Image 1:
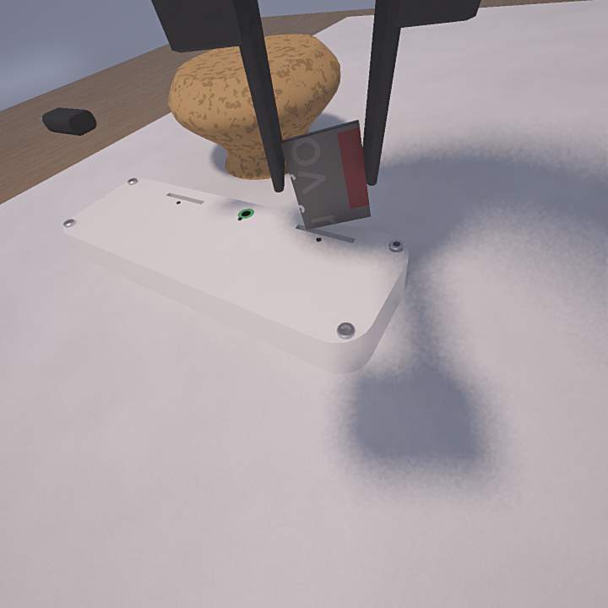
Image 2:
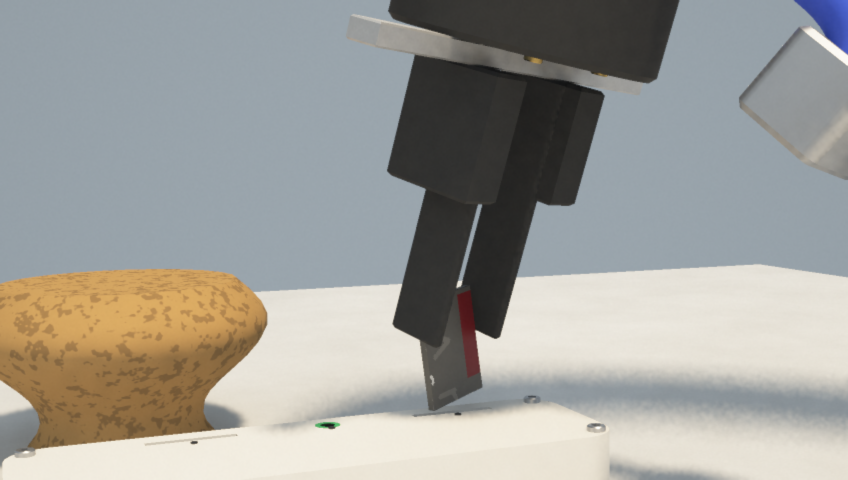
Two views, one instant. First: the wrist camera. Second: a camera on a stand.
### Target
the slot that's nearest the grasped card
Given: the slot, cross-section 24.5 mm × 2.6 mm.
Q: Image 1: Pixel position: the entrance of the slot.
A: [324, 233]
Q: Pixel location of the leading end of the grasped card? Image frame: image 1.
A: [337, 222]
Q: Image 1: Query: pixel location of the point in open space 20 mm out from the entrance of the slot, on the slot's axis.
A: [318, 183]
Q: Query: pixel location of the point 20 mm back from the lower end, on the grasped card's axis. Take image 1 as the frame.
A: [326, 169]
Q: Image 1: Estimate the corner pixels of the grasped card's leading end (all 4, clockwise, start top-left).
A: [306, 227], [370, 213], [370, 217], [306, 230]
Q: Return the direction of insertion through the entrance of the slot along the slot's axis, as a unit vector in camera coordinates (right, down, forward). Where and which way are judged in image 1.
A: [0.15, 0.64, 0.76]
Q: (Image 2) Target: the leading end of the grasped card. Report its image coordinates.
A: [456, 398]
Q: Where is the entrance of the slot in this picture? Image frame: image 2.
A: [452, 411]
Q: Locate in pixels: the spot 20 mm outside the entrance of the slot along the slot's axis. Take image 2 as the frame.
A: [451, 344]
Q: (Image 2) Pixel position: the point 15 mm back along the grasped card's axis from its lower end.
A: [450, 349]
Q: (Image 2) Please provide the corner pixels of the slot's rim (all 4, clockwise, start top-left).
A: [411, 415], [488, 406], [492, 408], [414, 417]
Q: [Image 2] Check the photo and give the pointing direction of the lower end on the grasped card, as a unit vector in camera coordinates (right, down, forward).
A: [0.13, 0.98, 0.13]
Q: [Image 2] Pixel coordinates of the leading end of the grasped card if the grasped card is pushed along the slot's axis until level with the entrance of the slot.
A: [456, 407]
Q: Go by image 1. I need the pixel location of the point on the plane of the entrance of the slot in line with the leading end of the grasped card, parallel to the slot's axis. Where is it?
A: [338, 227]
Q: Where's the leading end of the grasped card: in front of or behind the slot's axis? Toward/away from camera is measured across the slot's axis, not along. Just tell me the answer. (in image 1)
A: behind
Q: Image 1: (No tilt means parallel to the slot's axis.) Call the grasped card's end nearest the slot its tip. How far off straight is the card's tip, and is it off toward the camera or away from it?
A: 3°, toward the camera
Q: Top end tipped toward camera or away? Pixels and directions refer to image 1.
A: away
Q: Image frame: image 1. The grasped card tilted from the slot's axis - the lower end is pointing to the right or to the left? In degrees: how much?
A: 6° right
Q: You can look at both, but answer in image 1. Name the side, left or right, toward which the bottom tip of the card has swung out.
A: right
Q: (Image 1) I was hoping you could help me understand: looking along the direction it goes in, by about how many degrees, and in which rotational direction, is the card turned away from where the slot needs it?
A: 30° counterclockwise
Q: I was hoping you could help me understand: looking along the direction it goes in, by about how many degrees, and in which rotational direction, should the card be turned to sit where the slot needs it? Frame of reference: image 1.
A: 30° clockwise
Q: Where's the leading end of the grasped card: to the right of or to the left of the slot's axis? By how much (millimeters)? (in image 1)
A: 5.3 mm right
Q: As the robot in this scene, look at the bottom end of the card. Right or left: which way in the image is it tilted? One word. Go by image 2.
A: right
